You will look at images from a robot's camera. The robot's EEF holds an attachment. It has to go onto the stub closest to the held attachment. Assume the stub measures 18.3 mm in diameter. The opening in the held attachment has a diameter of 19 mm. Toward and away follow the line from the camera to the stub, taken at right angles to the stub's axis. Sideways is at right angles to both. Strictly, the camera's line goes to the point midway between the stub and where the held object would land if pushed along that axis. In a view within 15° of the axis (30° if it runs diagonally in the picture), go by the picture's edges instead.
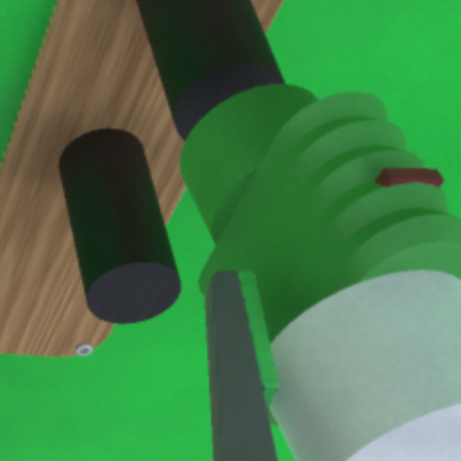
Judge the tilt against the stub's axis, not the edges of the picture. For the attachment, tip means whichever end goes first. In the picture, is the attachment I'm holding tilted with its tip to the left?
Yes
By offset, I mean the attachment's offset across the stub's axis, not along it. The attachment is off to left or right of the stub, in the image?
Right
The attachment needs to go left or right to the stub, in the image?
Left
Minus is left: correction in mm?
-1 mm
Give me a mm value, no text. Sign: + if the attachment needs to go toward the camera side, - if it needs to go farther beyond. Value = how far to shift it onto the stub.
-3
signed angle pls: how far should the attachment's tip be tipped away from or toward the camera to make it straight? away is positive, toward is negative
+3°
